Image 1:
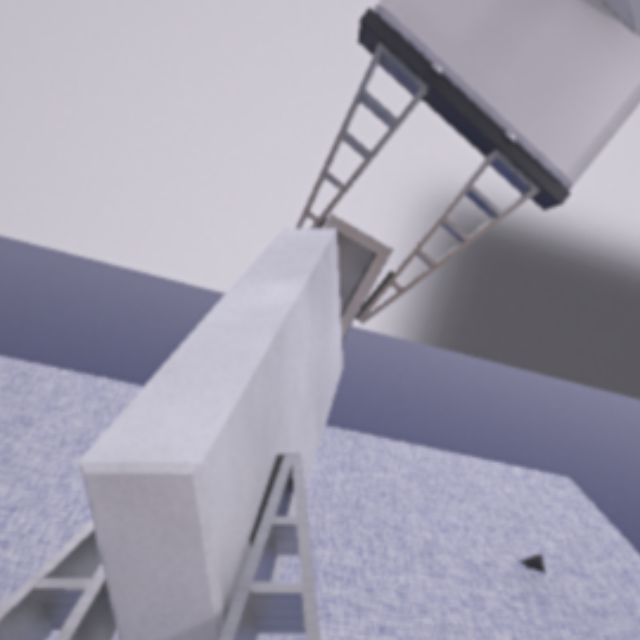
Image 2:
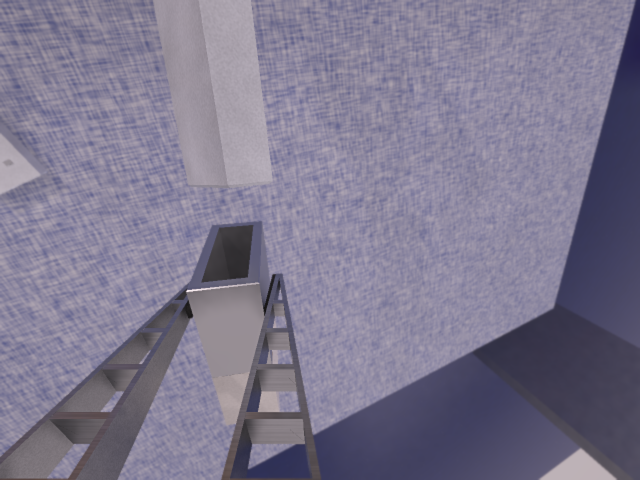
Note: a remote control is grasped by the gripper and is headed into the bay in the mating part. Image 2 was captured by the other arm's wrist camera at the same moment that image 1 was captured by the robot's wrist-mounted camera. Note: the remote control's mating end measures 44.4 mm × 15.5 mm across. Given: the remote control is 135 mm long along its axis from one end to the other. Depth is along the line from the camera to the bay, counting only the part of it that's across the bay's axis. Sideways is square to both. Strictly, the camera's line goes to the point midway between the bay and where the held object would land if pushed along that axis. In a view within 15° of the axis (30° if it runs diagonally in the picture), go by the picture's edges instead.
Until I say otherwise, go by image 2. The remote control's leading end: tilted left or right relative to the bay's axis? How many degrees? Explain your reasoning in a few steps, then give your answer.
Leading end at [226, 185]
50 mm back along its center line: [202, 34]
If it were straight, that would be at [196, 23]
The difference has a component of 4.2 px right
At about 3.37 px/mm, that's 4.2 / 3.37 = 1.2 mm
Its back end leans asin(1.2 / 50) = 1° that way, so its leading end points left
Answer: left, 1°

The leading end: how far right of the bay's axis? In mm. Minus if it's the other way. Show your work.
Leading end at [226, 185], bay at [231, 249]
Gap along the axis ≈ 27.8 mm
Pushed straight in, it lands at [237, 249]
Its miss has a component of 6.3 px right
Scale that way ≈ 2.48 px/mm
Offset = 6.3 / 2.48 = 2.5 mm
Answer: 2.5

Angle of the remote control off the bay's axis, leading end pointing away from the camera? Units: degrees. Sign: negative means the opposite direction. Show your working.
If it were straight, the remote control would be seen about 73° from end-on
It's seen about 88° from end-on
Its back end leans 88 - 73 = 15° farther from the camera, so its leading end points closer to the camera
Answer: -15

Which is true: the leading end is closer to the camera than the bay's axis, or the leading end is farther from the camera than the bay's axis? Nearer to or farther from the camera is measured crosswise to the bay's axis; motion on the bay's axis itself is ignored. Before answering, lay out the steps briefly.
Leading end at [226, 185], bay at [231, 249]
Gap along the axis ≈ 27.8 mm
Pushed straight in, it lands at [237, 249]
Its miss has a component of 1.6 px closer to the camera
Scale that way ≈ 1.12 px/mm
Offset = 1.6 / 1.12 = 1.4 mm
Answer: closer

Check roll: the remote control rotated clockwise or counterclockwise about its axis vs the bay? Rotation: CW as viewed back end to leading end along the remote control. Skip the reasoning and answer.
counterclockwise

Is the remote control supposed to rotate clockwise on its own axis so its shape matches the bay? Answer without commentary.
yes
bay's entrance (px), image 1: [325, 299]
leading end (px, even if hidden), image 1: [314, 299]
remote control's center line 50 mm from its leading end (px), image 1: [283, 363]
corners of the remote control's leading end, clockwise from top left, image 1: [287, 230], [333, 231], [339, 363], [297, 362]
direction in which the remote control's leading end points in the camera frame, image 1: [-0.01, -0.42, 0.91]
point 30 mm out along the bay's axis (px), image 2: [217, 179]
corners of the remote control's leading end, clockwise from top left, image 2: [191, 187], [223, 183], [269, 183], [230, 188]
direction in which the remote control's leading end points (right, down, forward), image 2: [0.08, 0.96, 0.25]
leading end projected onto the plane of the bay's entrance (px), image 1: [319, 292]

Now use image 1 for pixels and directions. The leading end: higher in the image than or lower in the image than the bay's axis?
higher

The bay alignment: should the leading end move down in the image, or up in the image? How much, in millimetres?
down, 2.2 mm
